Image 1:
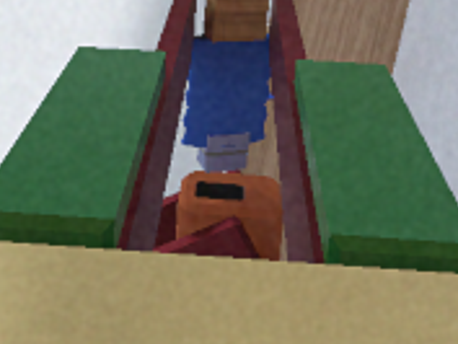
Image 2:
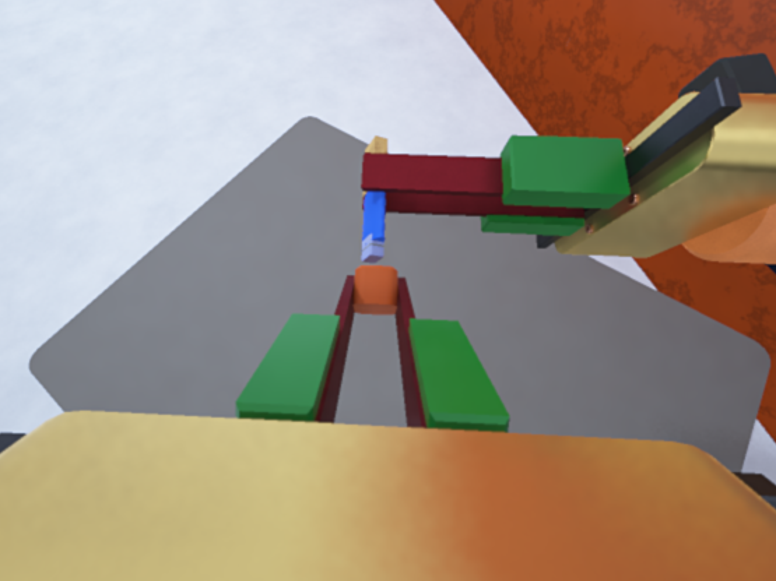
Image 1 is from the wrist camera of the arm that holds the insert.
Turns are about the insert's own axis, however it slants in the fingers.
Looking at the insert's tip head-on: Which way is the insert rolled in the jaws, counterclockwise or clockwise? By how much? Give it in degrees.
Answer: Clockwise, 22°
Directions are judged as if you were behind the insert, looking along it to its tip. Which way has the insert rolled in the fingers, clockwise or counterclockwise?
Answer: Counterclockwise
